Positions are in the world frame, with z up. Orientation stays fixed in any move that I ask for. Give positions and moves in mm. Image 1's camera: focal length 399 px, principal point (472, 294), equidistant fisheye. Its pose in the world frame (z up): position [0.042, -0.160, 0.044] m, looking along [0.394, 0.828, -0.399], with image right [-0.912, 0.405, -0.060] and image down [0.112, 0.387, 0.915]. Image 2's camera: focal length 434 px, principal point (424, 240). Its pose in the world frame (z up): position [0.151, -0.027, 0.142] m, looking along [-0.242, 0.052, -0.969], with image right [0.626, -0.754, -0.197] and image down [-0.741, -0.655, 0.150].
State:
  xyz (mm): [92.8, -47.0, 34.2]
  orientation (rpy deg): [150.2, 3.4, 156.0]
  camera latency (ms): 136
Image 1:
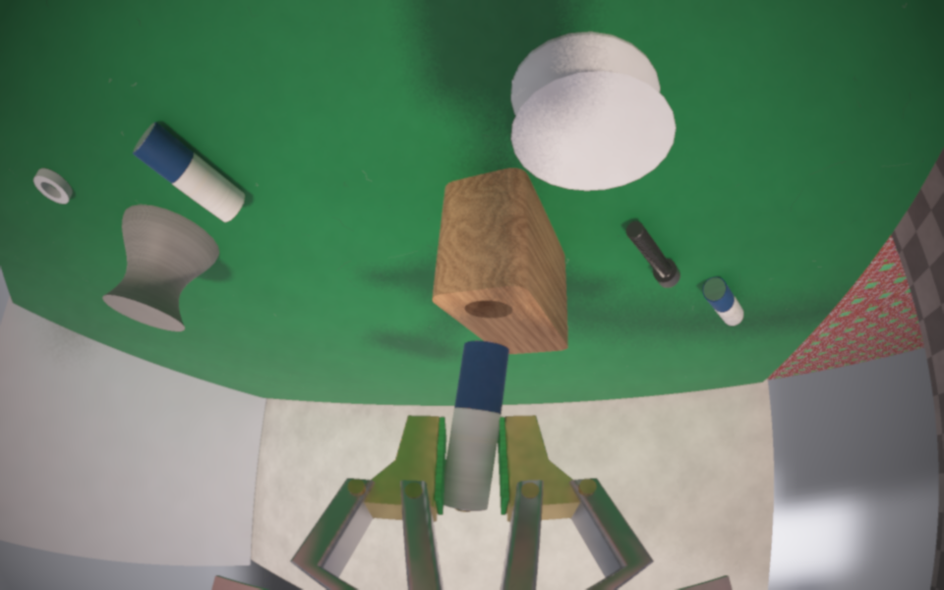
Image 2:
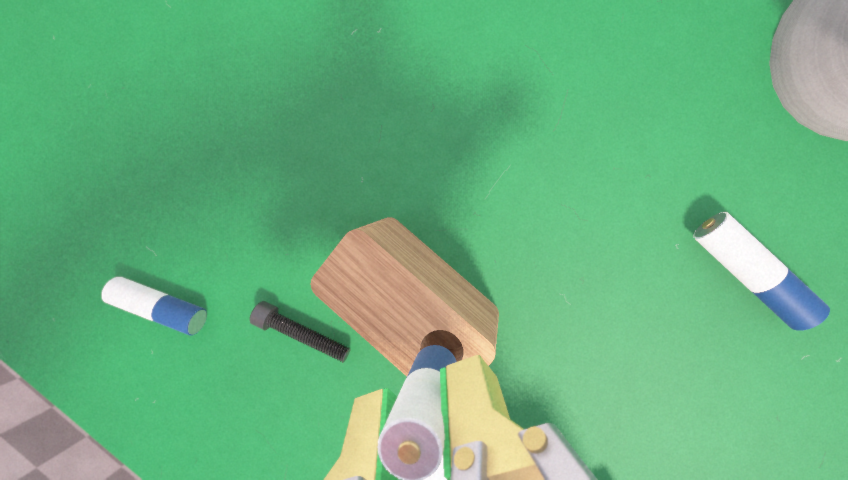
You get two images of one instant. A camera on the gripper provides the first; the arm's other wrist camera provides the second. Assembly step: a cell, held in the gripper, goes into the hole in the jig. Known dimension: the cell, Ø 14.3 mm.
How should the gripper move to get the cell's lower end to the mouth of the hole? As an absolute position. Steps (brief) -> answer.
Now at [92.8, -47.0, 34.2]
Move by [0.0, 0.0, -12.3]
x: 92.8 + 0.0 = 92.8
y: -47.0 + 0.0 = -47.0
z: 34.2 - 12.3 = 21.9
Answer: [92.8, -47.0, 21.9]
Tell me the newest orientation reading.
[150.2, 3.4, 156.0]
